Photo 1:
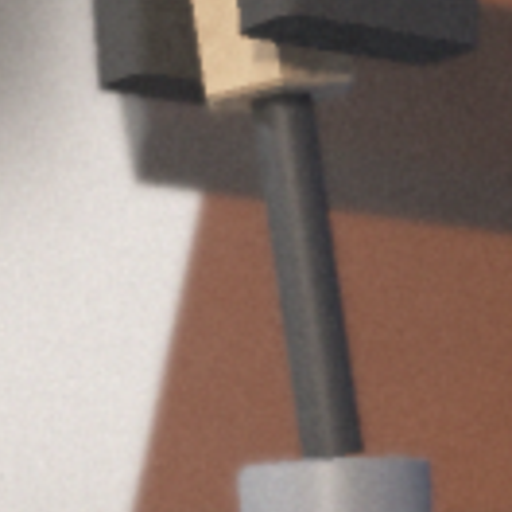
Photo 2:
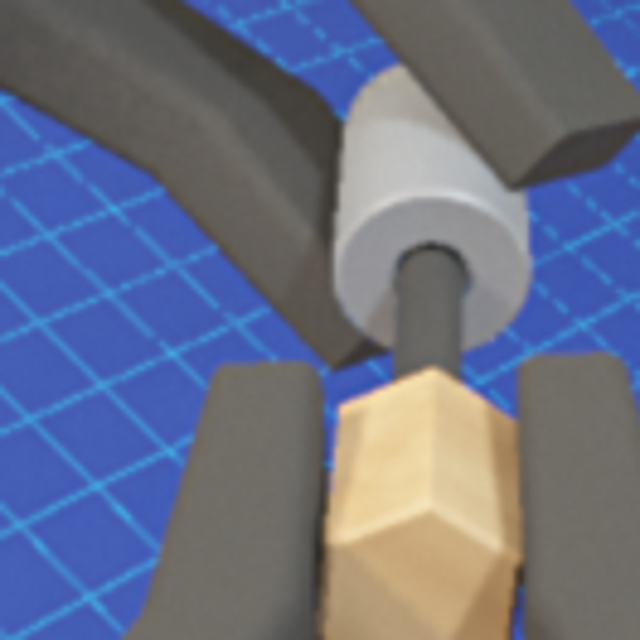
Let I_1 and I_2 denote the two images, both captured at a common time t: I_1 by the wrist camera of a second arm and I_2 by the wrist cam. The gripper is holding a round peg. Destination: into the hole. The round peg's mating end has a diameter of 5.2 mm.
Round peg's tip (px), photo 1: (333, 457)
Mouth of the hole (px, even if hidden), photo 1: (334, 463)
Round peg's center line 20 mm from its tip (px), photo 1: (298, 213)
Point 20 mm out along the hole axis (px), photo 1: (322, 220)
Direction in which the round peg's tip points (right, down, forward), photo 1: [0.15, 0.99, -0.05]
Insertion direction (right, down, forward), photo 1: [0.05, 0.99, -0.14]
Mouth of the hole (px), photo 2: (432, 277)
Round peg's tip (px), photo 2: (430, 279)
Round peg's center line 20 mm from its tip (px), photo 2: (426, 393)
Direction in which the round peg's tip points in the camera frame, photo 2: [-0.01, -0.31, 0.95]
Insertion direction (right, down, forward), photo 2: [-0.02, -0.43, 0.90]
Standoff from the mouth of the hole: 0 mm
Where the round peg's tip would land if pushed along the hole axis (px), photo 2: (430, 275)
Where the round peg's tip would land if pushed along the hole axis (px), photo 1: (333, 463)
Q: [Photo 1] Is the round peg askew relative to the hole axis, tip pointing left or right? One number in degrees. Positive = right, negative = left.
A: 5.6
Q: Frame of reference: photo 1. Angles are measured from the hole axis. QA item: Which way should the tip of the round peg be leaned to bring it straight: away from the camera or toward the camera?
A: The tip should be leaned 4.8° toward the camera.
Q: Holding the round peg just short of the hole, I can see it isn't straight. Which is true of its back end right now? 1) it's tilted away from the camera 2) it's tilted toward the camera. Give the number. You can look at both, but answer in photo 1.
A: 2
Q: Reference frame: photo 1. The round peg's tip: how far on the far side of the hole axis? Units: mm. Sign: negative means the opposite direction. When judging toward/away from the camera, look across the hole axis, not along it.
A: 0
